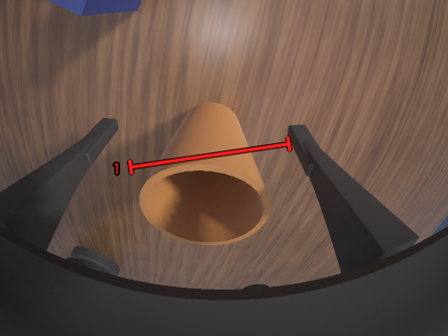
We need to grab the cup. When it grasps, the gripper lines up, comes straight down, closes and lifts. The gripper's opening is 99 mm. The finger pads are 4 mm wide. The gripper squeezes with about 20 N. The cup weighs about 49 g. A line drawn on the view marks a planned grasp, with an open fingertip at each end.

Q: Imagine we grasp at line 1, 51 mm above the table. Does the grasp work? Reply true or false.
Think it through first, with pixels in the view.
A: Open fingertips: (130, 167) and (288, 144)
Way in: clear.
The fingers overlap it by 35 mm from their tips.
Width at the pads: 62 mm
Once gripped, the pads press on it about 10° from head-on.
Weight: about 49 g
Center of mass: (208, 159), 8 mm horizontally from the middle of where it's gripped
The pads can hold that.
Answer: true
